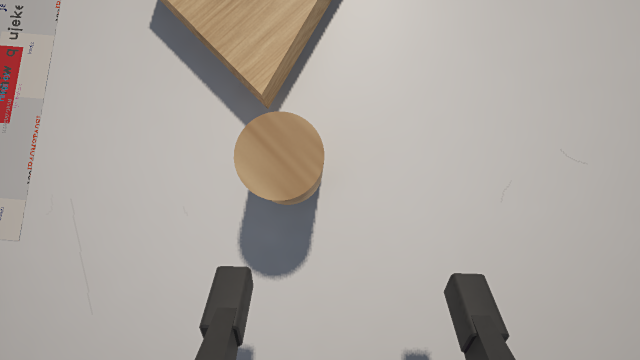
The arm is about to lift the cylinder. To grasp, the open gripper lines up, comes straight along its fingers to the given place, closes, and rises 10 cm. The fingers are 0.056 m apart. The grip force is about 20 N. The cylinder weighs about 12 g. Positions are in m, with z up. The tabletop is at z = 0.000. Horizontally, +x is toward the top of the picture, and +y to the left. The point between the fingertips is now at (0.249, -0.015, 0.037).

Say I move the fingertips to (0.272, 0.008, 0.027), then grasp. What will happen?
It slips out as the fingers close.

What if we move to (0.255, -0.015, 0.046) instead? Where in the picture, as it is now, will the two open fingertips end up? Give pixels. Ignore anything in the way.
(247, 259) and (457, 265)
